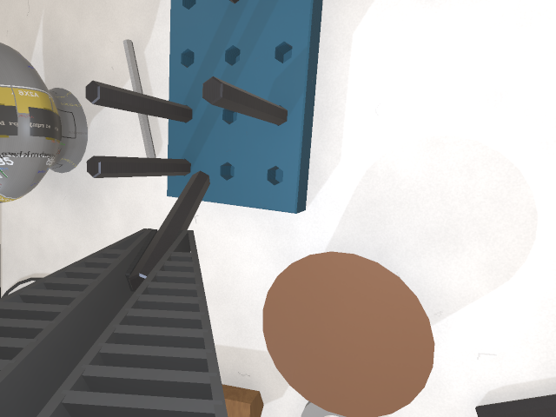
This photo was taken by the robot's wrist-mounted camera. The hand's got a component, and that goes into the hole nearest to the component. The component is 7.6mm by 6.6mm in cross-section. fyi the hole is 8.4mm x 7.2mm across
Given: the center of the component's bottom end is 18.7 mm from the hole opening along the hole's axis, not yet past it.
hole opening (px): (227, 171)
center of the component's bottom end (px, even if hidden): (201, 178)
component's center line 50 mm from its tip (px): (153, 265)
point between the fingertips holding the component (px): (170, 237)
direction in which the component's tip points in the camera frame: [0.07, -0.54, 0.84]
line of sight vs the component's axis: 32°
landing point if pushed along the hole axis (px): (226, 177)

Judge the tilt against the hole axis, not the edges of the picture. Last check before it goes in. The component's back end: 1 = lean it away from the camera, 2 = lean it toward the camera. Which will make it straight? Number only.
1

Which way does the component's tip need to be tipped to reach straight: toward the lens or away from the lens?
Toward the lens, by 18°.

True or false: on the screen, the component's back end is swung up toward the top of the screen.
False
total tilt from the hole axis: 32°
